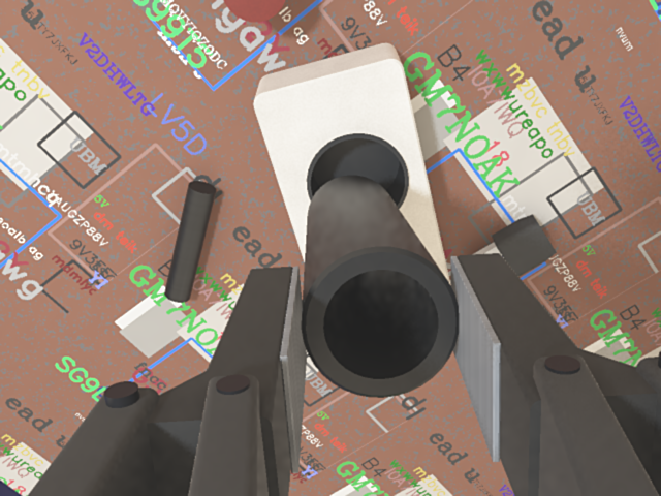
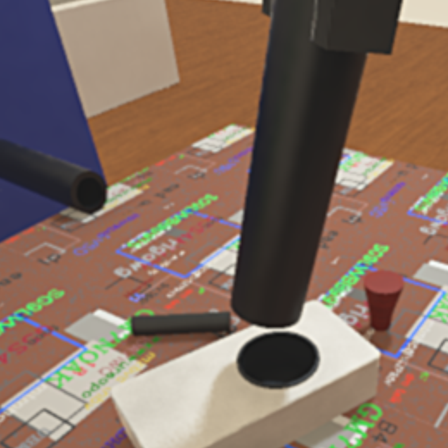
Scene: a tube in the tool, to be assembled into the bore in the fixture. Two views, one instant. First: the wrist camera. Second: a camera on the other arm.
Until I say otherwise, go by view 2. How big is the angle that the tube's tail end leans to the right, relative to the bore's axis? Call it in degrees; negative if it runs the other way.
+15
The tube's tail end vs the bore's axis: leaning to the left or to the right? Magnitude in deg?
Right, 15°
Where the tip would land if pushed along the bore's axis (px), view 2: [271, 354]
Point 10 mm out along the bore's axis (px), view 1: [358, 194]
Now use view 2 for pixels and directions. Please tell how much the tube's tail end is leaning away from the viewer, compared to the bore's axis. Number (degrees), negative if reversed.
+3
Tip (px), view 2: [266, 307]
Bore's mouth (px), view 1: [357, 183]
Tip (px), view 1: [351, 219]
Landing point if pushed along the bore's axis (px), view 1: [348, 189]
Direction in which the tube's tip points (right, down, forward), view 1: [-0.02, -0.22, 0.97]
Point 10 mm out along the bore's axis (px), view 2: [276, 341]
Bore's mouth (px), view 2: [278, 357]
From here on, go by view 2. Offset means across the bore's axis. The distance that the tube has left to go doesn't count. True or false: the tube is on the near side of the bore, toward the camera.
False
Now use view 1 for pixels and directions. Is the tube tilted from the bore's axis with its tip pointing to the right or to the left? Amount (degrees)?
Left, 2°
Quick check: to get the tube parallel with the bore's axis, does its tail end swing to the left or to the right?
Left
